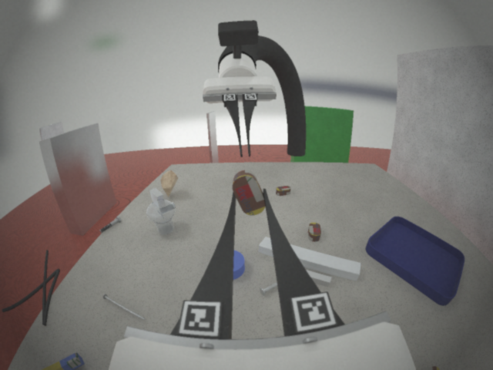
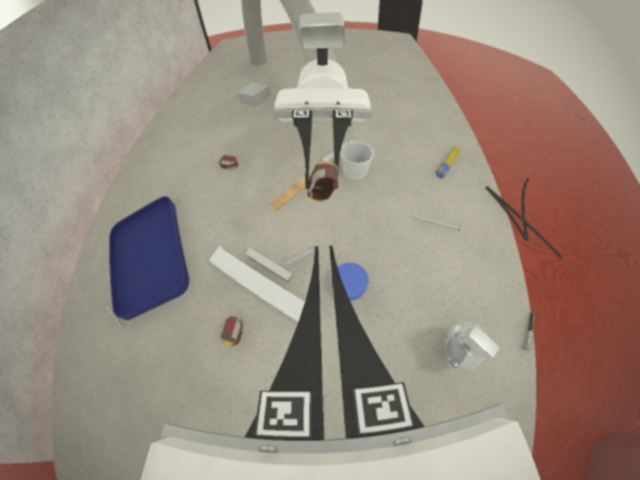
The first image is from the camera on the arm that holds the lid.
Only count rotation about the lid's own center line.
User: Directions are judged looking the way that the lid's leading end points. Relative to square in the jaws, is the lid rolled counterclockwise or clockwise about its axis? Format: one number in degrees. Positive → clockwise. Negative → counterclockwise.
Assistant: -19

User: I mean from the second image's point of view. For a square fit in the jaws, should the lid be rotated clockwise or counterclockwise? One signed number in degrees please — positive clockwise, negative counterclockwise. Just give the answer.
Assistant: -19

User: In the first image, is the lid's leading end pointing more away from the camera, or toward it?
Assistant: Away

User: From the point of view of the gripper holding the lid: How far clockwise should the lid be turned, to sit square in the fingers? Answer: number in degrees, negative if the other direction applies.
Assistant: 19

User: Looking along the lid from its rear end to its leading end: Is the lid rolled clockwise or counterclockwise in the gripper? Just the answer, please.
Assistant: Counterclockwise
